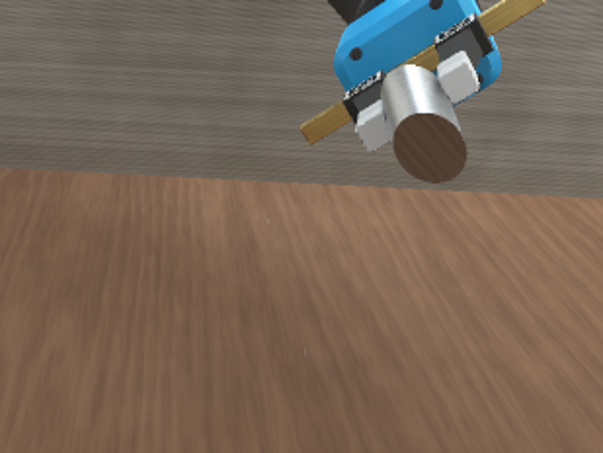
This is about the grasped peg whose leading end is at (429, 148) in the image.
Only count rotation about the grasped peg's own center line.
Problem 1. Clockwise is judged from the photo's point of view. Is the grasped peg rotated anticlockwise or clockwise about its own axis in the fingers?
Anticlockwise

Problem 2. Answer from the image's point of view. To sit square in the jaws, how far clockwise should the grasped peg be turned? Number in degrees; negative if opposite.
+8
